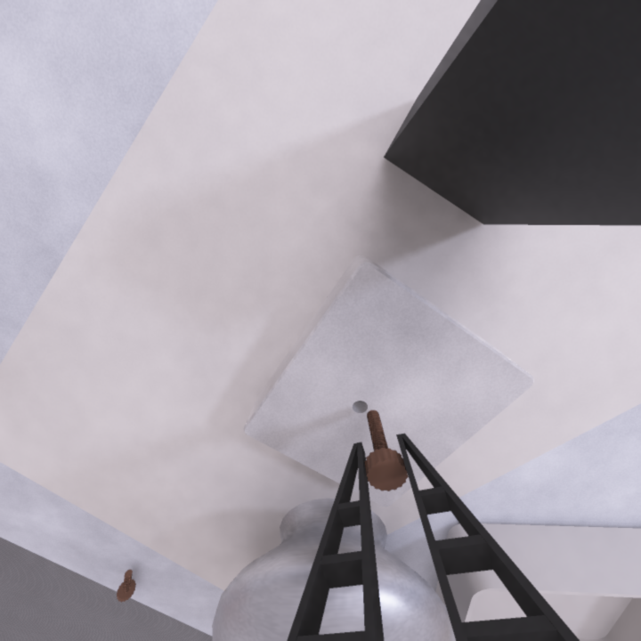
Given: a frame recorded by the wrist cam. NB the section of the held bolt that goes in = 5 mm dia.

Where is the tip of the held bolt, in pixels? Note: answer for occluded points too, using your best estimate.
(372,414)

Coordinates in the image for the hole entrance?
(360,407)

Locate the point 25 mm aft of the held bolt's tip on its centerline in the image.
(385,470)

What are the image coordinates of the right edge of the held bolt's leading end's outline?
(379,413)

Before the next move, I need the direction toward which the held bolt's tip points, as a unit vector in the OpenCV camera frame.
[0.04, -0.32, 0.95]

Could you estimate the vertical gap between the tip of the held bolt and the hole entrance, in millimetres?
7.0 mm

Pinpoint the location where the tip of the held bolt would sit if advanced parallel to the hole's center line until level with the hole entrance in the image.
(370,402)

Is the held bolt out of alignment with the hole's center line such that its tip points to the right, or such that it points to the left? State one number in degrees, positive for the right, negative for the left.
-1.3

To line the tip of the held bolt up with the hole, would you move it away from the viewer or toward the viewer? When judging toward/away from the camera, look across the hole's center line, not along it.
away

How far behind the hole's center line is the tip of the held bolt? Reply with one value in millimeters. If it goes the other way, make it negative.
-1.4

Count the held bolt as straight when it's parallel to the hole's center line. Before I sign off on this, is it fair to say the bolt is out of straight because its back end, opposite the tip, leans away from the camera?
No
